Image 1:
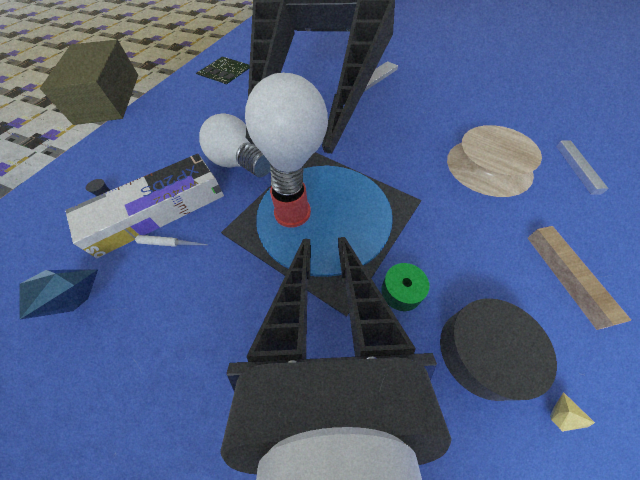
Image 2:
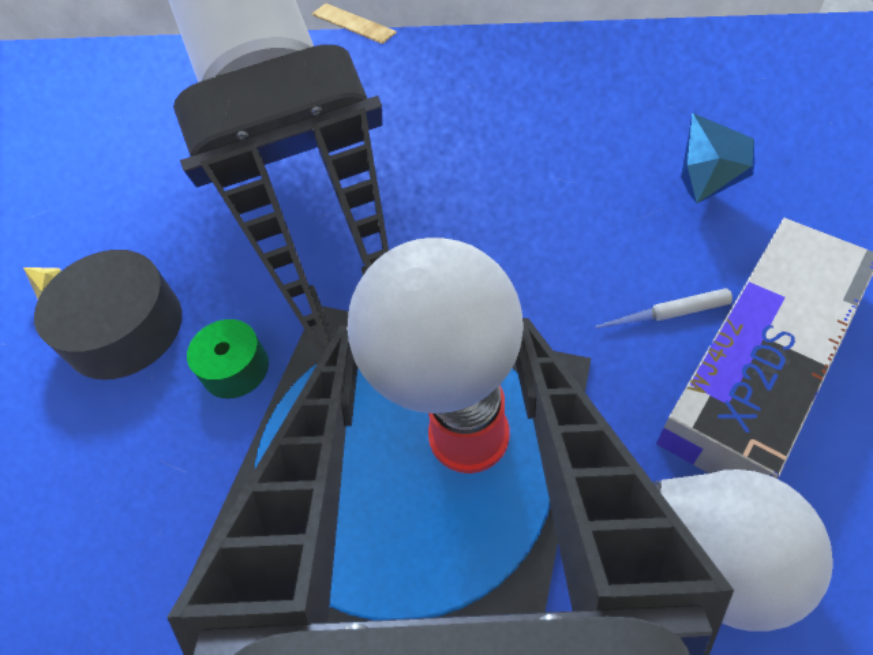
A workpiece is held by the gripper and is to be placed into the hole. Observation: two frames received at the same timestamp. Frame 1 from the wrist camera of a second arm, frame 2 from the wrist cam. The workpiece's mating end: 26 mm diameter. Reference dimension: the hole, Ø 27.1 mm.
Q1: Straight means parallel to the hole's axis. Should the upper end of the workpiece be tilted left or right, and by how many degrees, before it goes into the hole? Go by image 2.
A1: Right, 8 degrees
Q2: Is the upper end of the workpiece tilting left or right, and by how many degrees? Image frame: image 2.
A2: Left, 8 degrees
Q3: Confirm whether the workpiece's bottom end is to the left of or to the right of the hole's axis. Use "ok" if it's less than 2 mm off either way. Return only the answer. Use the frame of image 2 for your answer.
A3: ok
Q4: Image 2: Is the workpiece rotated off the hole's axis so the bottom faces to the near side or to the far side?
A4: Far side
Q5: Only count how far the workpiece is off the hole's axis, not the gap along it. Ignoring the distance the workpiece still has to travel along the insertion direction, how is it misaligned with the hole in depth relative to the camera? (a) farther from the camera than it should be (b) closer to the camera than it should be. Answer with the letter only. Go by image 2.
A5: b
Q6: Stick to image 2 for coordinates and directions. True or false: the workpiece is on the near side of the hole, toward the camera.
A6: True
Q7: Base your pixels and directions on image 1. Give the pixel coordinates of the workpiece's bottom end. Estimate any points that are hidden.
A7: (287, 184)
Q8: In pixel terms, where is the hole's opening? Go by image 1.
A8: (288, 189)
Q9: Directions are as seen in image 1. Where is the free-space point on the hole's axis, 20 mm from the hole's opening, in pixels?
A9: (284, 171)
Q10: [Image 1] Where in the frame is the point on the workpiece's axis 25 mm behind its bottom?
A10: (287, 160)
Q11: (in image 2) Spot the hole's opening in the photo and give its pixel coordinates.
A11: (465, 401)
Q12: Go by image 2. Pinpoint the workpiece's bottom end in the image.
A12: (467, 399)
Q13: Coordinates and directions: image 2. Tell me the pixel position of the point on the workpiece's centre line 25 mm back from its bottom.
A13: (455, 371)
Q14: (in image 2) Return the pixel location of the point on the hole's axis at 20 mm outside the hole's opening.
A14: (463, 375)
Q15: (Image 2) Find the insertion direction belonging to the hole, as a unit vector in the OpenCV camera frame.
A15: [0.08, 0.55, 0.83]
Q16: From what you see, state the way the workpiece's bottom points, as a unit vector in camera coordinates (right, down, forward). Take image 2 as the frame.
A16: [0.21, 0.48, 0.85]
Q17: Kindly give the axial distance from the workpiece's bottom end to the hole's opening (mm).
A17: 4 mm
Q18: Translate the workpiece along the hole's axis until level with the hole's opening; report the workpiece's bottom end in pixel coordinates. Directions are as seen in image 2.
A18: (467, 404)
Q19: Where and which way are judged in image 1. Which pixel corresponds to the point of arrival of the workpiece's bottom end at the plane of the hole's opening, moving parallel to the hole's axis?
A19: (287, 188)
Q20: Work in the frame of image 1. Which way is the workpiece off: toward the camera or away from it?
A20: Away from the camera, 2 mm.
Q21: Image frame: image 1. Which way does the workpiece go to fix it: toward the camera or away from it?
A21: Toward the camera, 2 mm.
